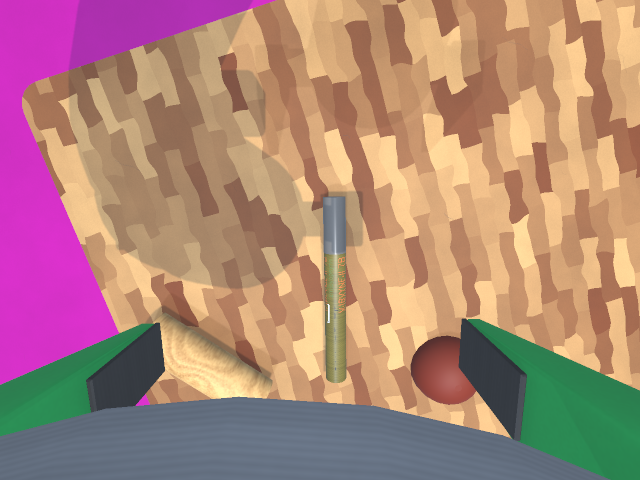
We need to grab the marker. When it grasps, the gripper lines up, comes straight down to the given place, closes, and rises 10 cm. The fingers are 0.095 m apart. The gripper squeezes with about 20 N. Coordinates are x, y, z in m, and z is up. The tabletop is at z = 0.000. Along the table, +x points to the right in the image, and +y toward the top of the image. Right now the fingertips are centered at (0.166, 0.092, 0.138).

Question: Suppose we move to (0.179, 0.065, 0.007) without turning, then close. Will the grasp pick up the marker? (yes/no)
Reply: yes
